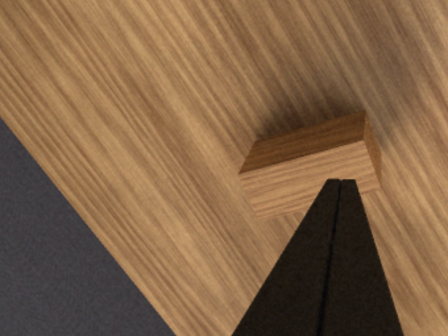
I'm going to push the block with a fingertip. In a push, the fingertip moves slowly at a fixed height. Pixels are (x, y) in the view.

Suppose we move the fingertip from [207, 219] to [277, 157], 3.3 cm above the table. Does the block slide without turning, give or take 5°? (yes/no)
no
